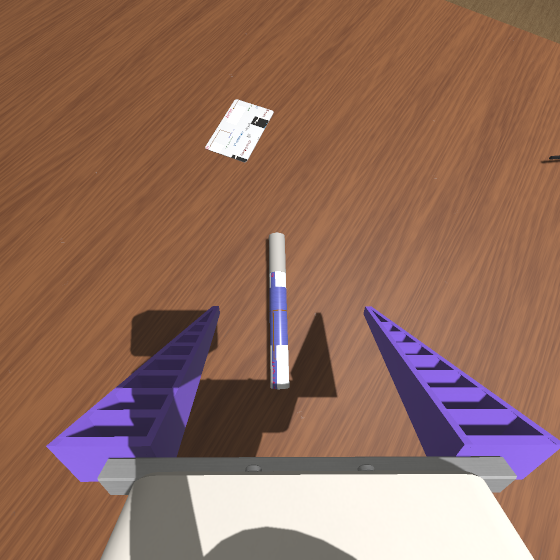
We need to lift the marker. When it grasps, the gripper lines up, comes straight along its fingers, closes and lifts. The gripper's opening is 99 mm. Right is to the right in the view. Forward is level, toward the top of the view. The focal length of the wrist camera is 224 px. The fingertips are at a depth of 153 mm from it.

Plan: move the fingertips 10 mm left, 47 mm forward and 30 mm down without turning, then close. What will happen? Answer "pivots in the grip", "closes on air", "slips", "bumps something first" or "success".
closes on air

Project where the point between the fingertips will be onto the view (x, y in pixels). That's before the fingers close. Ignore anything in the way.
(277, 261)

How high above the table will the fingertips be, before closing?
32 mm

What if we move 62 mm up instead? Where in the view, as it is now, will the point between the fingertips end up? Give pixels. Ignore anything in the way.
(301, 288)

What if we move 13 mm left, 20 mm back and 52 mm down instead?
(273, 340)

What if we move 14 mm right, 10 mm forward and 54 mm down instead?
(302, 308)

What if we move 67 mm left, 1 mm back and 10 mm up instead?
(188, 308)

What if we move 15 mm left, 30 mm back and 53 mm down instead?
(271, 353)

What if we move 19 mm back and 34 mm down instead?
(289, 339)

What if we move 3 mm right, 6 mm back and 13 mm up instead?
(297, 316)

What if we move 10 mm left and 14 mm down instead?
(277, 312)
